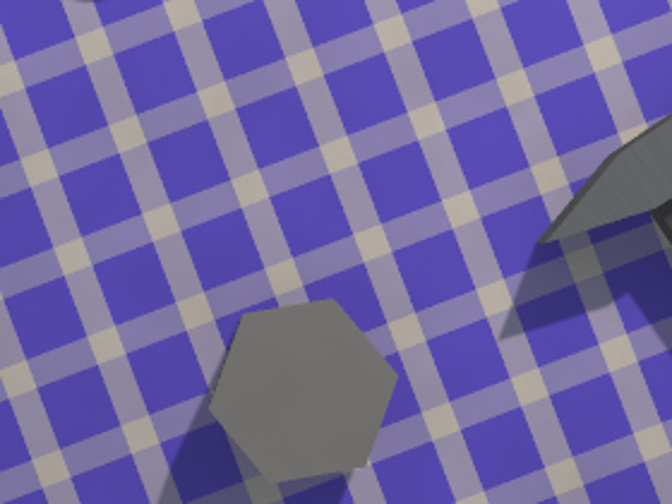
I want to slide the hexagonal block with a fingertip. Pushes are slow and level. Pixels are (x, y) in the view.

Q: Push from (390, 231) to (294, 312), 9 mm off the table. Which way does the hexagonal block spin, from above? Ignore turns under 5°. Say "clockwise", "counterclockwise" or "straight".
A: counterclockwise
